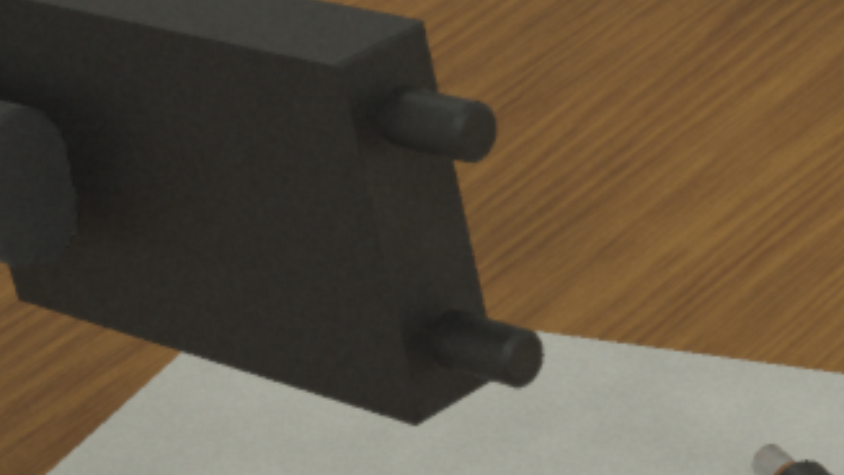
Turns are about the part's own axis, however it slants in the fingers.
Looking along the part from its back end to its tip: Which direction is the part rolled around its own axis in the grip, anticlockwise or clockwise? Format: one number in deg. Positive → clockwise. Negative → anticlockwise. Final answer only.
5
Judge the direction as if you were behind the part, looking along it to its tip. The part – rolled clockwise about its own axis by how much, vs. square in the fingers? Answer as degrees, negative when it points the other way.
5
